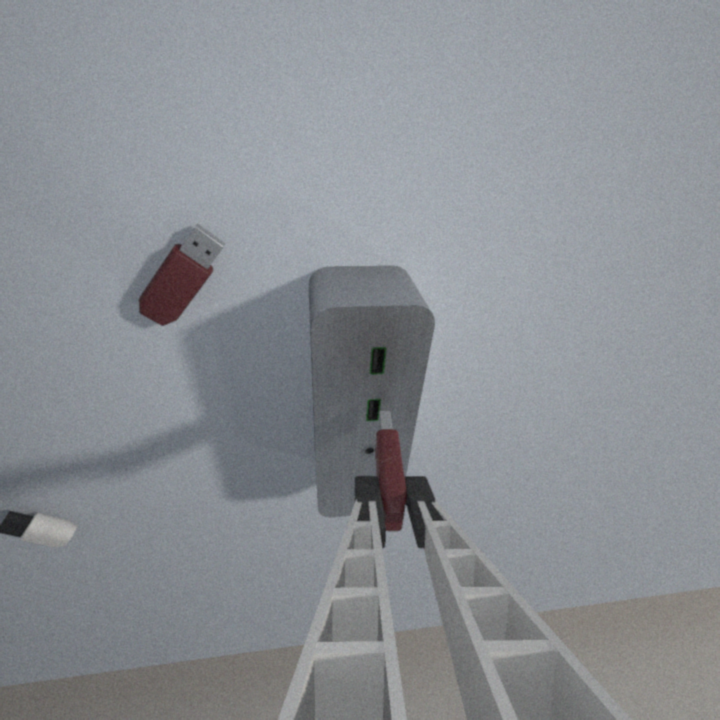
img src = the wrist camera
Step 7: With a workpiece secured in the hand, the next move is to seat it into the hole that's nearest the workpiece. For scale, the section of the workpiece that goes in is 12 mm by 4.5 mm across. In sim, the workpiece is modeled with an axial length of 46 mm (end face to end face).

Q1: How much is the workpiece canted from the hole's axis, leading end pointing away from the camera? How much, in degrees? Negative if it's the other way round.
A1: 2
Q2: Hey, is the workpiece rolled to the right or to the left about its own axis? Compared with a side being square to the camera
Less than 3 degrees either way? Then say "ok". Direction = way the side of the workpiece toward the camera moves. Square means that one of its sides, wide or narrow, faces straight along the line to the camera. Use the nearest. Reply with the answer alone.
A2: Right
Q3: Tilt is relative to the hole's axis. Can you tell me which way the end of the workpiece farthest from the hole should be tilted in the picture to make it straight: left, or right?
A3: Right
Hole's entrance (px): (373, 410)
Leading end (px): (384, 420)
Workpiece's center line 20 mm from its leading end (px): (387, 458)
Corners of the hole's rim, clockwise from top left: (368, 400), (379, 399), (377, 419), (367, 420)
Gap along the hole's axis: 6.9 mm
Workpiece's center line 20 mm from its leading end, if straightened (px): (394, 458)
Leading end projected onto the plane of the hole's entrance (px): (381, 409)
